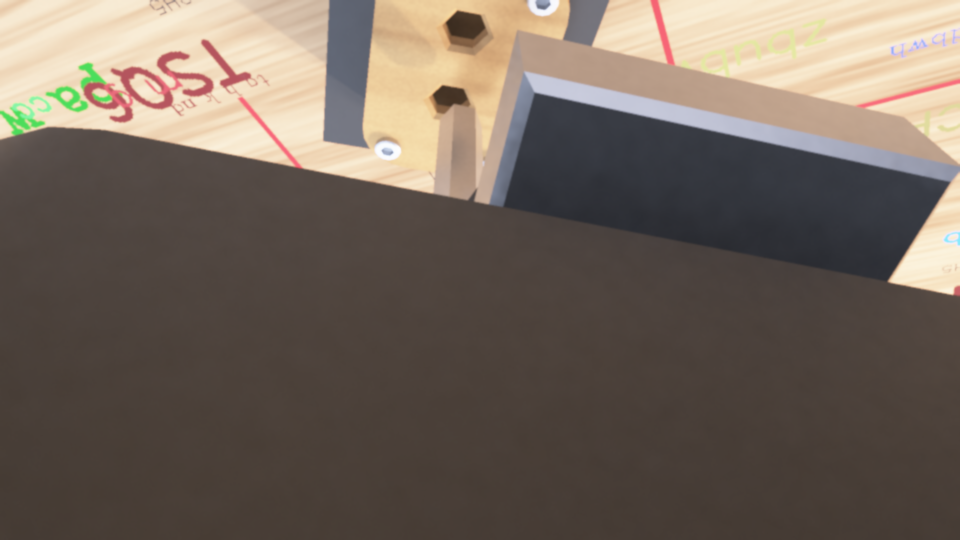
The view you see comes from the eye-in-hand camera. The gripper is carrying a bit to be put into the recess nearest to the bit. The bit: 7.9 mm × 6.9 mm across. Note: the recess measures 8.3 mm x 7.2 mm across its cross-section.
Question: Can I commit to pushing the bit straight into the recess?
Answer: Not yet. Swing the bit's tail end 20° to the far side, pivoting on its tip. Move the bit 2.4 mm left and 2.2 mm to the far side. Then slide it straight in.
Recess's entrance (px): (449, 104)
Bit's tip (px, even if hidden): (461, 122)
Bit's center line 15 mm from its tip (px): (459, 158)
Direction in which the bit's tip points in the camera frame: [-0.01, -0.56, 0.83]
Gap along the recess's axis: 7.3 mm
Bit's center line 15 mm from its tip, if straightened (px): (457, 182)
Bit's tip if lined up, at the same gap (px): (447, 130)
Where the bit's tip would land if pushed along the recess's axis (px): (462, 96)
